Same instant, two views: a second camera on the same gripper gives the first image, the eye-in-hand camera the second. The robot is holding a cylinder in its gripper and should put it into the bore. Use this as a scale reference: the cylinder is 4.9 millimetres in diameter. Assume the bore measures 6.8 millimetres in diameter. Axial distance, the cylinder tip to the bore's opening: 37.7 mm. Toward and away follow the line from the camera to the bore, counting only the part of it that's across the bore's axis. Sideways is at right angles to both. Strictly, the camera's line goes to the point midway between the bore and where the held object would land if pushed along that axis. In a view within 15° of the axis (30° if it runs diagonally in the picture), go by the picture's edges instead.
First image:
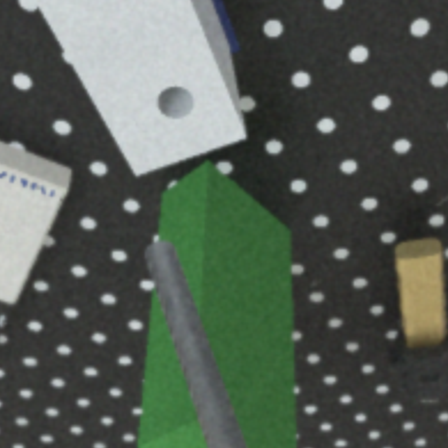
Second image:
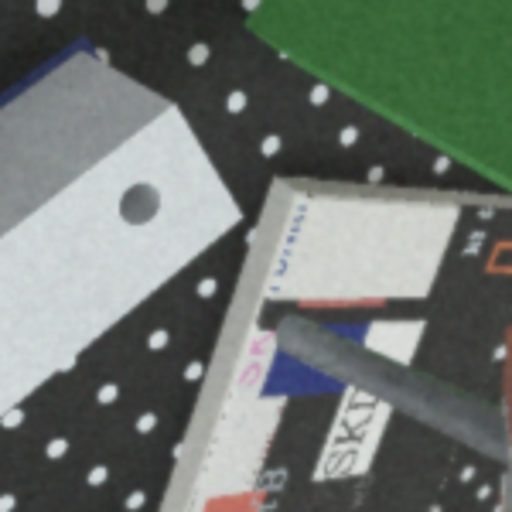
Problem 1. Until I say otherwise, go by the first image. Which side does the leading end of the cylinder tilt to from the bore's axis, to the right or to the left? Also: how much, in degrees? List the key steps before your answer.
Leading end at [159, 252]
30 mm back along its center line: [211, 401]
If it were straight, that would be at [172, 406]
The difference has a component of 39.5 px to the right
At about 7.38 px/mm, that's 39.5 / 7.38 = 5.4 mm
Its back end leans asin(5.4 / 30) = 10° that way, so its leading end points to the left
Answer: 10° left
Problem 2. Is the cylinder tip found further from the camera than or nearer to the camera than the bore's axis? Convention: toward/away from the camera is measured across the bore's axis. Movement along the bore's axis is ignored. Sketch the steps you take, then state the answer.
The first image: leading end at [159, 252], bore at [175, 102]
The second image: leading end at [291, 333], bore at [140, 203]
Let g be the gap along the axis, d the offset away from the first image's camera, and s the offset to the right in the first image
s ≈ -5.1 mm
In the first image it looks 22.0 mm out along the axis: 0.56 g + 0.83 d + 0.02 s = 22.0
In the second image it looks 1.9 mm across the axis (down is positive): -0.81 d - 0.58 s = 1.9
Solving: g = 37.5 mm, d = 1.3 mm
Answer: further
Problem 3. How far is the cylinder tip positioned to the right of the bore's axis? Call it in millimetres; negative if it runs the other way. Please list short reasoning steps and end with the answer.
Leading end at [159, 252], bore at [175, 102]
Gap along the axis ≈ 37.7 mm
Pushed straight in, it lands at [148, 110]
Its miss has a component of 27.8 px to the left
Scale that way ≈ 5.48 px/mm
Offset = 27.8 / 5.48 = 5.1 mm
Answer: -5.1
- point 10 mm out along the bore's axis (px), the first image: [179, 136]
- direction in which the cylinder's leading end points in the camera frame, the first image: [-0.32, -0.78, 0.54]
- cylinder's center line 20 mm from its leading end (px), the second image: [383, 377]
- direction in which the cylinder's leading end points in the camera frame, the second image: [-0.58, -0.16, 0.80]
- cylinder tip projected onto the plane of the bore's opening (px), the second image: [154, 230]
